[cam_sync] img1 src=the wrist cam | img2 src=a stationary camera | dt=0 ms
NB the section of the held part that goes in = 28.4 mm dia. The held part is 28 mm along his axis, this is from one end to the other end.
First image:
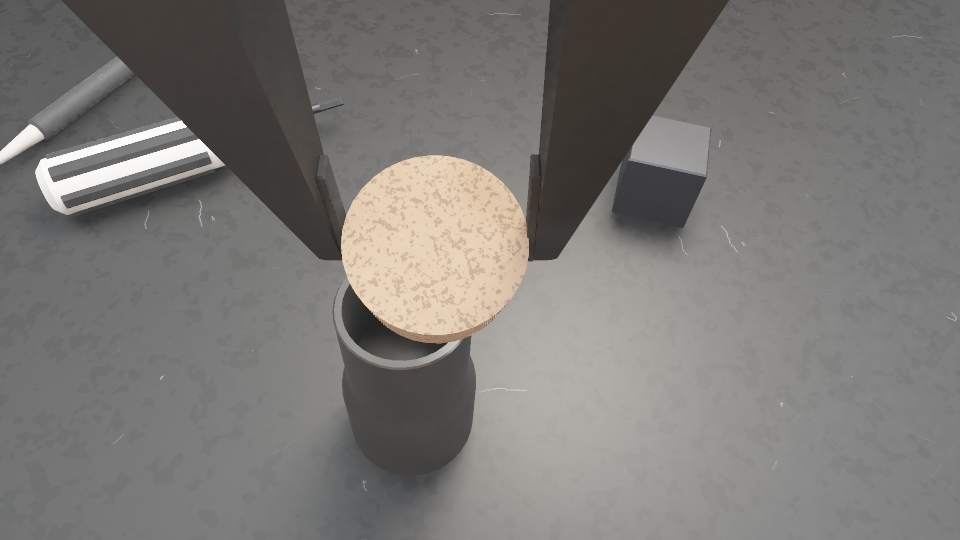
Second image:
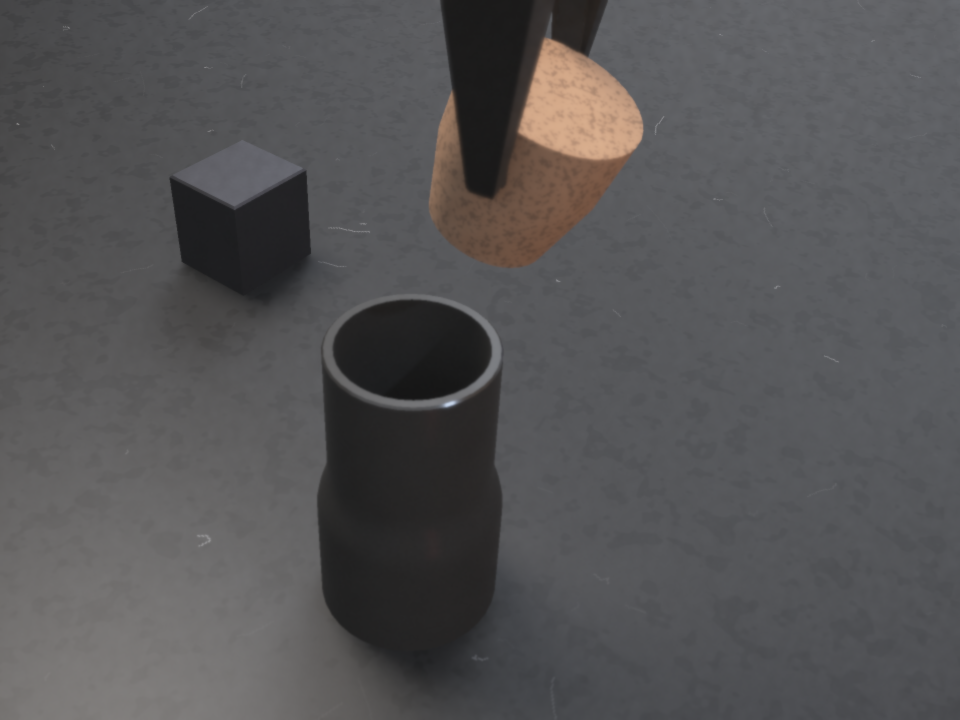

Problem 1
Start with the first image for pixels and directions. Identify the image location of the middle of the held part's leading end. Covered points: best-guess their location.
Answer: (436, 283)
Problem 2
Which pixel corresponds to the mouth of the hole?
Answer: (403, 305)
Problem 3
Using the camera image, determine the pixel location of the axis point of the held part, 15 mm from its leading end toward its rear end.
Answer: (436, 263)
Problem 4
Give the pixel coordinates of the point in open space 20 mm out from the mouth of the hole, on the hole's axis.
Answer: (399, 256)
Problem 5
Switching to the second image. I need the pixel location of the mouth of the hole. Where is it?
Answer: (412, 347)
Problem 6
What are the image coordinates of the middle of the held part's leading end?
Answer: (488, 221)
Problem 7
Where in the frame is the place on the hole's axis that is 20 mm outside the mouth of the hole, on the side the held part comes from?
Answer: (414, 256)
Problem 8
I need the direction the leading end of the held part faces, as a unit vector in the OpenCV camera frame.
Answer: [-0.37, 0.63, 0.68]
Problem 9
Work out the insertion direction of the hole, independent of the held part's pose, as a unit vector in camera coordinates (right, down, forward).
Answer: [-0.05, 0.76, 0.64]
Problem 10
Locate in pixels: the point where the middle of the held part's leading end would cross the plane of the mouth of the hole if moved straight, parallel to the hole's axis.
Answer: (480, 335)
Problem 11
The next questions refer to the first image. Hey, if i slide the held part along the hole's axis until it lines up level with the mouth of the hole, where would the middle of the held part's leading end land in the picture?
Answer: (437, 343)
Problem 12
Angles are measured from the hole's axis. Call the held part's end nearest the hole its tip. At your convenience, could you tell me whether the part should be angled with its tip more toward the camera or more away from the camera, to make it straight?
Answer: Toward
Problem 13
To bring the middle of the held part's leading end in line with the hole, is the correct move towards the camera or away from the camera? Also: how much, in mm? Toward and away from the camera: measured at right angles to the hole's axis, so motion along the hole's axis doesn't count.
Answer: 10.7 mm away
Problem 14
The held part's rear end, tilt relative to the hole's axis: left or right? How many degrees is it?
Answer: 1 deg left
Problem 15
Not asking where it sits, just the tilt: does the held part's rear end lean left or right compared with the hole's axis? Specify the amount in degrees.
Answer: 1 deg left
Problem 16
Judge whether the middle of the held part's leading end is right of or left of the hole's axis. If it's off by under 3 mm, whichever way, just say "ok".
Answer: right
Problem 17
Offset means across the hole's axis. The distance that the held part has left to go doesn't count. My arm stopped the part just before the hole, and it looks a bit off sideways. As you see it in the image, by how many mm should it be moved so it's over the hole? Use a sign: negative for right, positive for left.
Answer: +7.5 mm
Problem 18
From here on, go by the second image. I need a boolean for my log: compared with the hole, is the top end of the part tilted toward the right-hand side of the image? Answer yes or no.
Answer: yes
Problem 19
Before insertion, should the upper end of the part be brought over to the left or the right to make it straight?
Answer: left
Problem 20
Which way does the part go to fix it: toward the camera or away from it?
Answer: Toward the camera, 4.1 mm.
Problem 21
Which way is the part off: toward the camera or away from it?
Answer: Away from the camera, 4.1 mm.
